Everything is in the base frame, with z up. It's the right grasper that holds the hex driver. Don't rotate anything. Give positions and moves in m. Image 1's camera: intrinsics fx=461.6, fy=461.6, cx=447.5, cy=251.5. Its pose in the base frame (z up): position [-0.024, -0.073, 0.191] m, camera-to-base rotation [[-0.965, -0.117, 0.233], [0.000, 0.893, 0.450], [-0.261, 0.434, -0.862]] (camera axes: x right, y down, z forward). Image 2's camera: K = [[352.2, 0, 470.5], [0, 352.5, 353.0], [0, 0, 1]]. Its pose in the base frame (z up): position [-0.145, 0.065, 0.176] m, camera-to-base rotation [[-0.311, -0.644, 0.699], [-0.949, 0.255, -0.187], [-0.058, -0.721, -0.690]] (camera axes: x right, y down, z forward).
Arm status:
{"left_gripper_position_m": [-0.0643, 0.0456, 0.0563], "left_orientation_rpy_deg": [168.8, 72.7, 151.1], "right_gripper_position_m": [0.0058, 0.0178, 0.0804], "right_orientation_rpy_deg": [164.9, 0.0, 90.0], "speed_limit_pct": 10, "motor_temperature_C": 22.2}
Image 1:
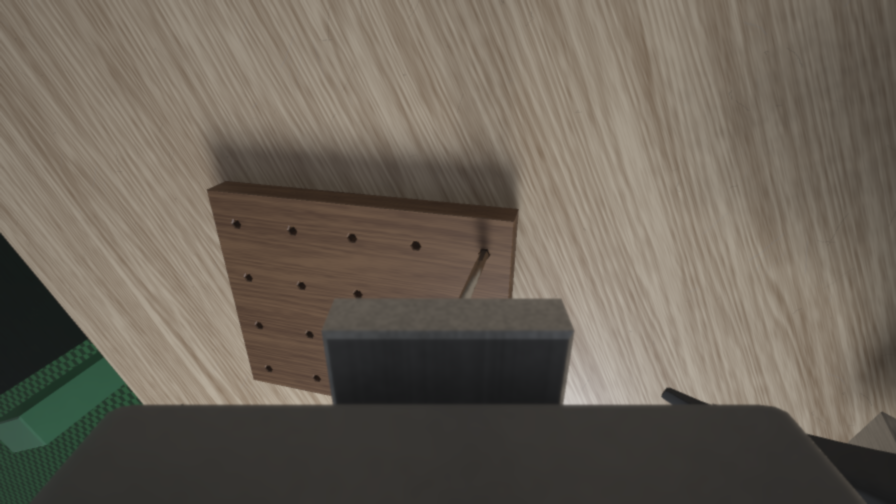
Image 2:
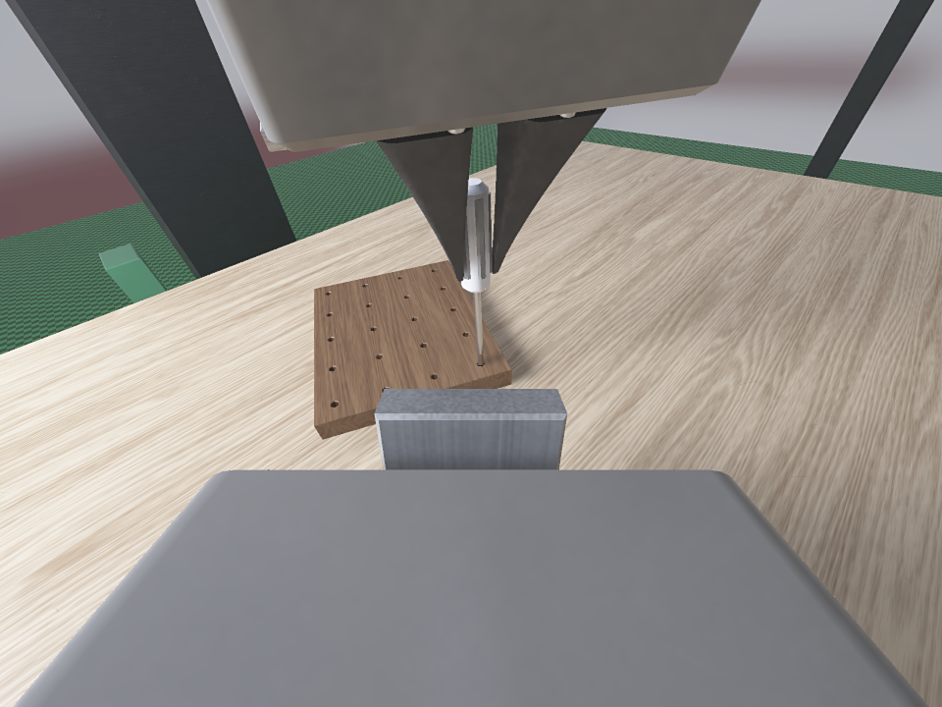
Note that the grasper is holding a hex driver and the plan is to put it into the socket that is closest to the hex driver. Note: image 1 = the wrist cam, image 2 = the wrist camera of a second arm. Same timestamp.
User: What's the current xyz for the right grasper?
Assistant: [0.0058, 0.0178, 0.0804]
